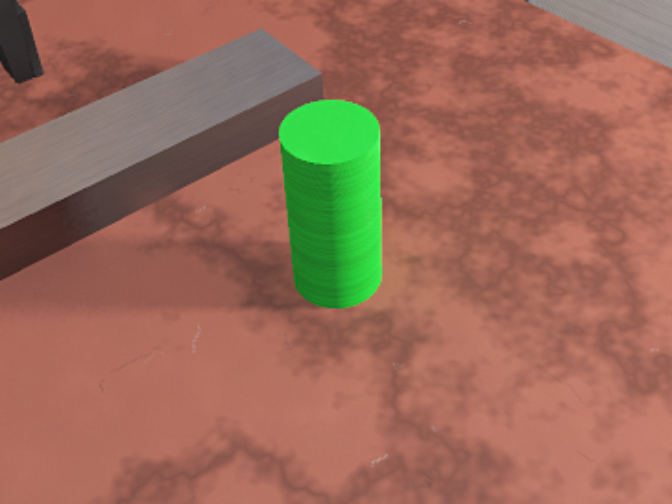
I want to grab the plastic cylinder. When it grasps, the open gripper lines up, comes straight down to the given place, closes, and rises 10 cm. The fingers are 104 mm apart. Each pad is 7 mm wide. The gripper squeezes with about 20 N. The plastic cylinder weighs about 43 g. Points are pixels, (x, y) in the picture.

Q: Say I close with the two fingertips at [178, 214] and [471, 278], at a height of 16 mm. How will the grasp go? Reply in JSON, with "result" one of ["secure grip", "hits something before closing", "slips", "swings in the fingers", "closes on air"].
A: {"result": "secure grip"}
